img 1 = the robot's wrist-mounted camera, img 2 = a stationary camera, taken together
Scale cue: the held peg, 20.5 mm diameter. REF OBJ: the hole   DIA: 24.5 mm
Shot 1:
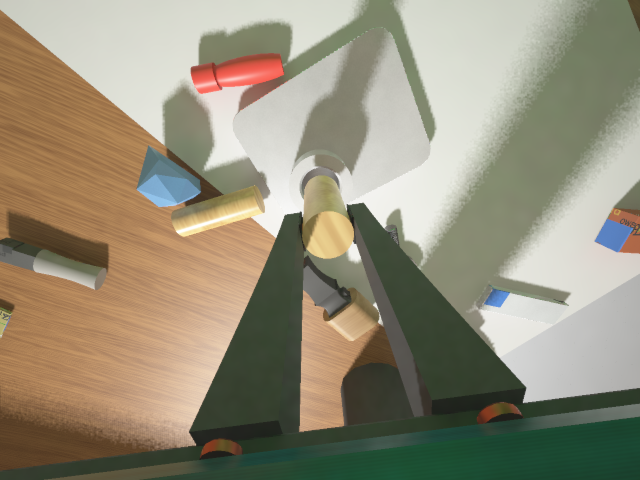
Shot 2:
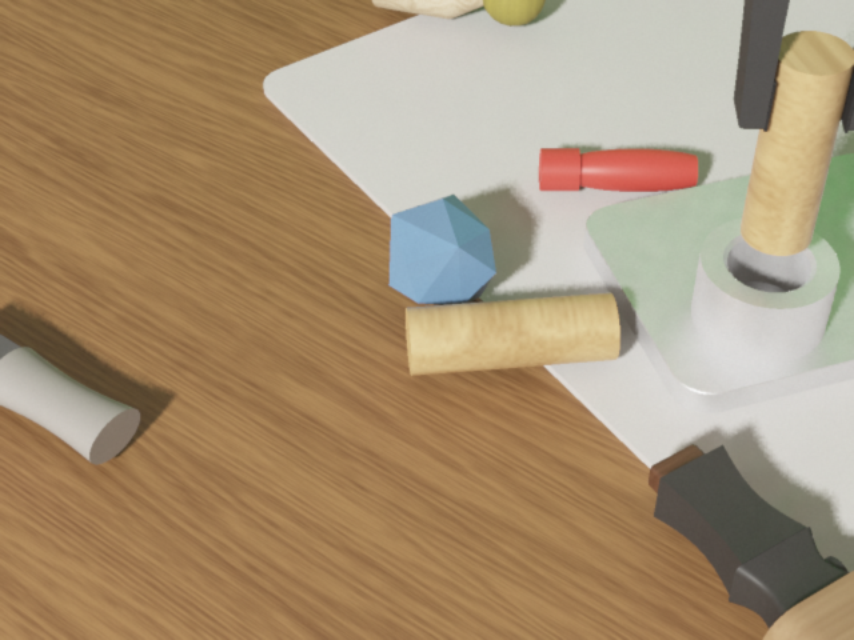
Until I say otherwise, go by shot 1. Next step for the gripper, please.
It's lined up and straight, so push it straight in.
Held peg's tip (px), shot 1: (321, 192)
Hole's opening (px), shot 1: (320, 187)
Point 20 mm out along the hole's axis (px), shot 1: (322, 196)
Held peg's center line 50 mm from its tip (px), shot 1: (326, 224)
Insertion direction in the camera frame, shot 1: [-0.04, -0.43, 0.90]
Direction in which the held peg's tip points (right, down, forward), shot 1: [-0.04, -0.43, 0.90]
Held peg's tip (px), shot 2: (776, 232)
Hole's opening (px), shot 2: (769, 261)
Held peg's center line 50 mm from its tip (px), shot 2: (806, 90)
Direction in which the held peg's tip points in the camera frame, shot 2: [0.01, 0.71, 0.70]
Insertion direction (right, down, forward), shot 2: [0.01, 0.71, 0.70]
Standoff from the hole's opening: 11 mm
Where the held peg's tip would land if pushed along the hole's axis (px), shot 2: (769, 261)
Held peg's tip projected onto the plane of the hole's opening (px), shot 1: (320, 187)
